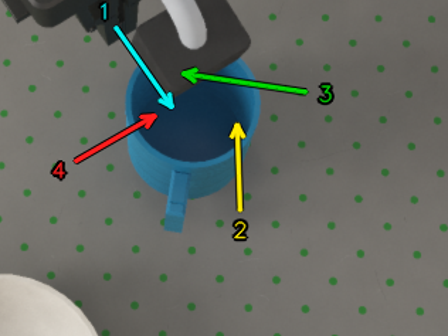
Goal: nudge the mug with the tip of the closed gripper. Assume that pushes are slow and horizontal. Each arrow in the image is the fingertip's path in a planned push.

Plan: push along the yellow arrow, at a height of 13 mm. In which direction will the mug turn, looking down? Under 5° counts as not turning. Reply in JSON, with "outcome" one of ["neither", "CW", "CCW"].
{"outcome": "CCW"}
